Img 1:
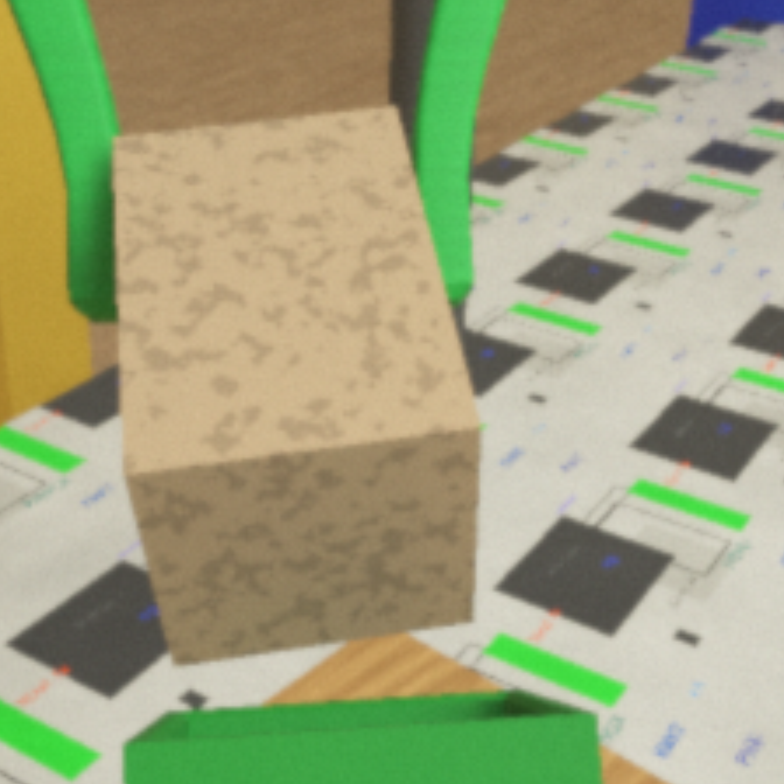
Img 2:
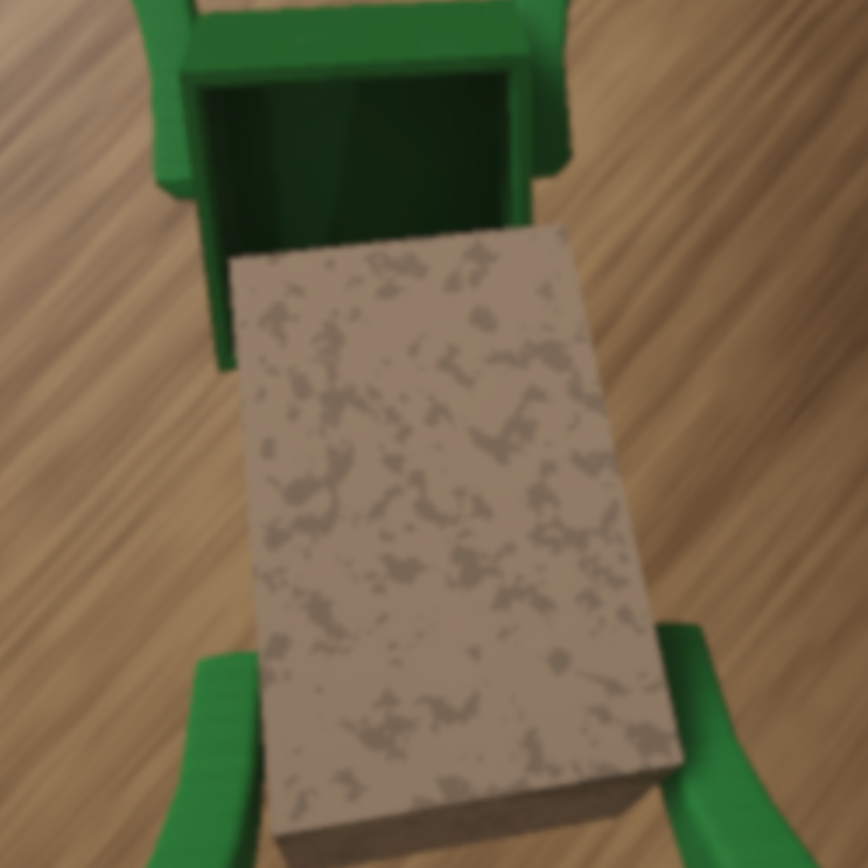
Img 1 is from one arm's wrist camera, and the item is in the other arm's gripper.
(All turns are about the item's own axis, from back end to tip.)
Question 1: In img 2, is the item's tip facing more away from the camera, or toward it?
Away

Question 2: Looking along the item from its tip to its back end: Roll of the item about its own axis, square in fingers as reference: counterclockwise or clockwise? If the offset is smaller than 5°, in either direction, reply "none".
none

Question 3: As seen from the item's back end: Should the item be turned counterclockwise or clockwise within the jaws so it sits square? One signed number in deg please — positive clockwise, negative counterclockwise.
-2

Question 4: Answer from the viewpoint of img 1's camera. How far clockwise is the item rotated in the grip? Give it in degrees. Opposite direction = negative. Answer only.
-2
